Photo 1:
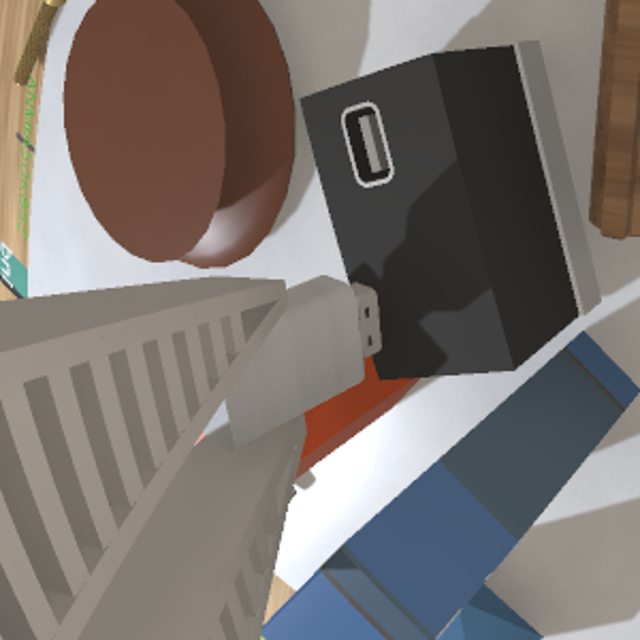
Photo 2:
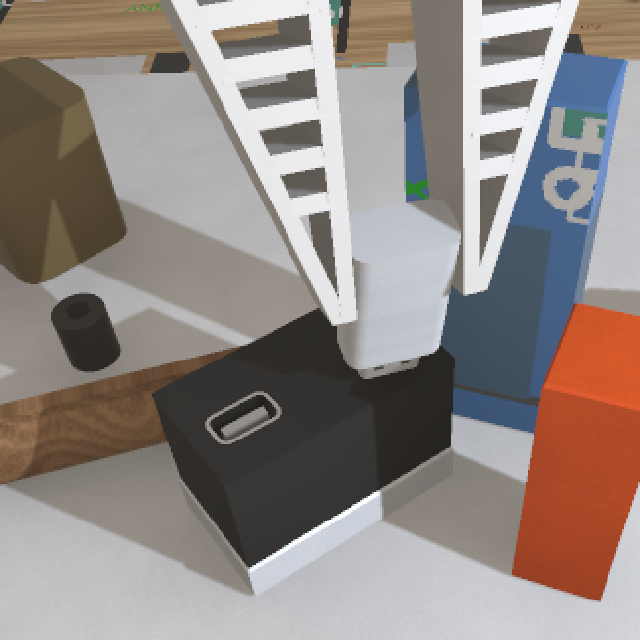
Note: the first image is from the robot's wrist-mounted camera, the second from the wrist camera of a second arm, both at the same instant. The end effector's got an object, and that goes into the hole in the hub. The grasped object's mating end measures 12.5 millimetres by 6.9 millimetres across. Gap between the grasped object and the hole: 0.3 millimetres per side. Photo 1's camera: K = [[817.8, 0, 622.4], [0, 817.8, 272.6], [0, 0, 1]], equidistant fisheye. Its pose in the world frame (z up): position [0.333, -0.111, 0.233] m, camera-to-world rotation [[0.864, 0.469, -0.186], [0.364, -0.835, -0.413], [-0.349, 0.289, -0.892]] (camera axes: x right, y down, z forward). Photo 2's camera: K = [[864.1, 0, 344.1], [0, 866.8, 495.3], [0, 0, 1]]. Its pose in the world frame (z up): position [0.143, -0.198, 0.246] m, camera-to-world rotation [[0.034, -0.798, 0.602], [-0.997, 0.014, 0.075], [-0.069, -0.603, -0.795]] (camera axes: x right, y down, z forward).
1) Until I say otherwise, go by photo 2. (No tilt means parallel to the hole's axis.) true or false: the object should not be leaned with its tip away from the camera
true
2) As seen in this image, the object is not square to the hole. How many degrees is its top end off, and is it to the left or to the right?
4 degrees, to the right
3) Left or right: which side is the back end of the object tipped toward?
Right
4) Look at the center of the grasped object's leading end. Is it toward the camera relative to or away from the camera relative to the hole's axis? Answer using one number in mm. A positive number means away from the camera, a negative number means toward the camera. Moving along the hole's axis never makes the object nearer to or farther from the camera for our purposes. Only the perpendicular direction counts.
7
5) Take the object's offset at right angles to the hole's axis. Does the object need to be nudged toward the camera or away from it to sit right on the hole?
Toward it
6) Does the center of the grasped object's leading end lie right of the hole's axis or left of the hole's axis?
right
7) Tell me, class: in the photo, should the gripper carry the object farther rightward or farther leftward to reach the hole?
It should carry it farther leftward.
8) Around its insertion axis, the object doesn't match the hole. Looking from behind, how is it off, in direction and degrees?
Clockwise by 18°
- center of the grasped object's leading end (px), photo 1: (367, 316)
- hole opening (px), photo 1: (367, 145)
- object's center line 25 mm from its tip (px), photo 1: (258, 367)
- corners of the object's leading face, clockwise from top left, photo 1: (352, 280), (377, 289), (383, 352), (358, 342)
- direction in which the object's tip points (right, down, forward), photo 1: [0.51, -0.30, 0.81]
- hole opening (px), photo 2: (243, 417)
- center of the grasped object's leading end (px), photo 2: (385, 360)
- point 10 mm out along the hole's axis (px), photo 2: (234, 382)
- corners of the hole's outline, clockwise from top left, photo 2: (206, 421), (261, 392), (280, 413), (224, 444)
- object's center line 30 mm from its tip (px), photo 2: (397, 253)
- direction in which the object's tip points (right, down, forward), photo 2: [-0.03, 0.47, 0.88]
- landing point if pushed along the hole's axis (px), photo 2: (386, 373)
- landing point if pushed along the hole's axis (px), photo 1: (378, 310)
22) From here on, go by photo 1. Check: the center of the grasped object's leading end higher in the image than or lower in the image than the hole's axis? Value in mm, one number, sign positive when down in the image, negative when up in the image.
28
